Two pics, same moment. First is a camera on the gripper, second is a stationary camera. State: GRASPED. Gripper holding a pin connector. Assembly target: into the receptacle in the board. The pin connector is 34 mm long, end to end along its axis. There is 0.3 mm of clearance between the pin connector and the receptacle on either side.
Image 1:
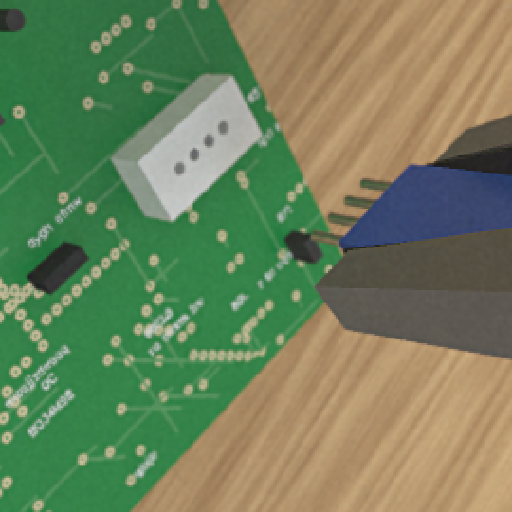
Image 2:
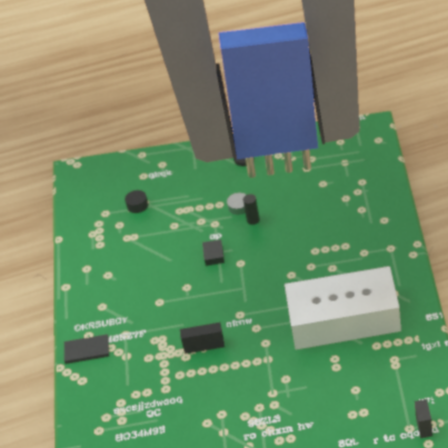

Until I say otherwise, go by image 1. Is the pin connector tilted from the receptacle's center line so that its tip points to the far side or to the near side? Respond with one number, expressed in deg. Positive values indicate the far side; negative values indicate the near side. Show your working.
If it were straight, the pin connector would be seen about 46° from end-on
It's seen about 49° from end-on
Its rear end leans 49 - 46 = 3° to the far side, so its tip points to the near side
So: -3
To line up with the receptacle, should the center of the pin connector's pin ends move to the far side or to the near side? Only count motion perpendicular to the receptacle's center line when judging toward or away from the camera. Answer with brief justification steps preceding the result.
Image 1: tip at (339, 209), receptacle at (202, 148)
Image 2: tip at (279, 171), receptacle at (341, 295)
Let g be the gap along the axis, d the offset away from image 1's camera, and s the offset downward in image 1
s ≈ 5.8 mm
In image 1 it looks 18.2 mm out along the axis: 0.62 g + 0.78 d - 0.02 s = 18.2
In image 2 it looks 24.9 mm out along the axis: 0.67 g - 0.49 d - 0.56 s = 24.9
Solving: g = 37.4 mm, d = -6.3 mm
So: far side
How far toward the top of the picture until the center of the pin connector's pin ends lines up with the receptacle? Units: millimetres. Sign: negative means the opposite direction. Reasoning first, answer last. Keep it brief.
Tip at (339, 209), receptacle at (202, 148)
Gap along the axis ≈ 37.4 mm
Pushed straight in, it lands at (165, 180)
Its miss has a component of 37.1 px toward the bottom of the picture
Scale that way ≈ 6.45 px/mm
Offset = 37.1 / 6.45 = 5.8 mm
So: 5.8
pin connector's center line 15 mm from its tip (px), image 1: (435, 225)
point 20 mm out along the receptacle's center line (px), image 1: (289, 158)
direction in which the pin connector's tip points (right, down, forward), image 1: [-0.62, -0.20, 0.76]
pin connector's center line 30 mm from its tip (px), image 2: (264, 50)
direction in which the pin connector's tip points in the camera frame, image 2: [-0.04, 0.70, 0.71]
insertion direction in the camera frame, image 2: [-0.01, 0.72, 0.70]
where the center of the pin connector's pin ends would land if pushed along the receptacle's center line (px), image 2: (300, 301)
